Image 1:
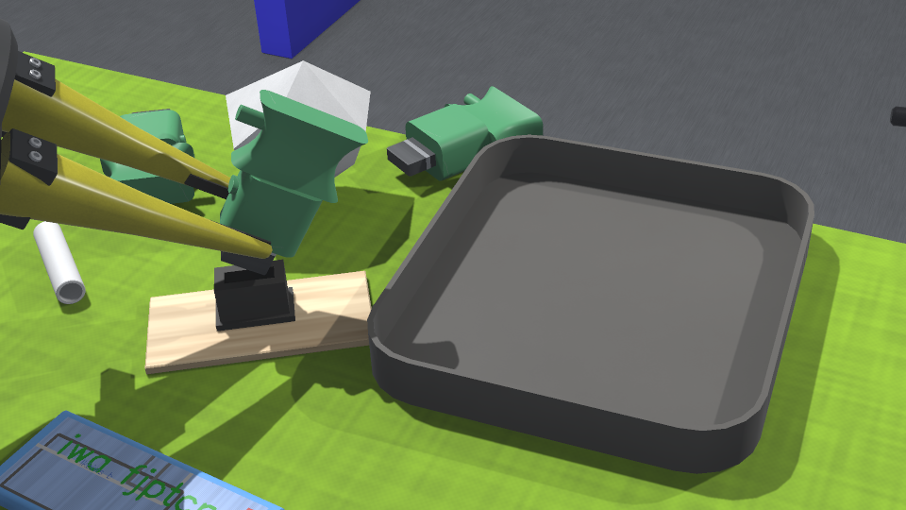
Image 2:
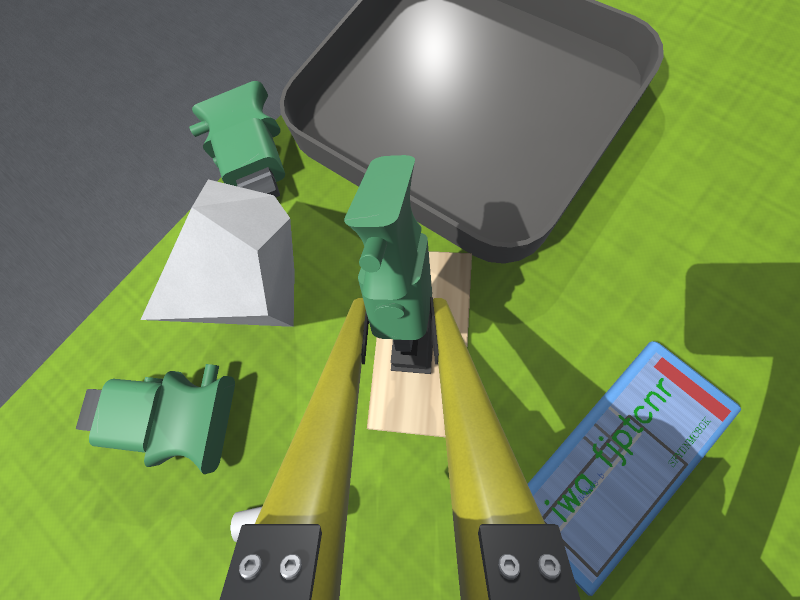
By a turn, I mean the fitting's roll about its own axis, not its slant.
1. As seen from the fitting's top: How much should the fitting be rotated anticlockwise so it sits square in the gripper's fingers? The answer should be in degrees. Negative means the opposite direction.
9

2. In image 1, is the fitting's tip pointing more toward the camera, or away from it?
away

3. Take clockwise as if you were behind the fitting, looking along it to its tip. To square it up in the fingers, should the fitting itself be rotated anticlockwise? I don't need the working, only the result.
yes
